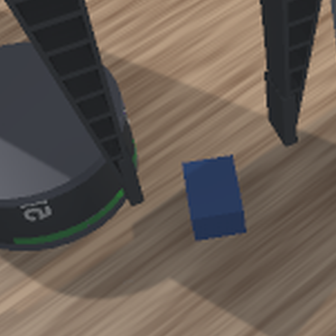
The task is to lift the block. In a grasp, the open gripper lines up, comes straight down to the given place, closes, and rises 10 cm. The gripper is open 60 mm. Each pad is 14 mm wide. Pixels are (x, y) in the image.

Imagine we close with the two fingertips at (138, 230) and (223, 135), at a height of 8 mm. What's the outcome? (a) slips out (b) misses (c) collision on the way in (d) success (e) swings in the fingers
a
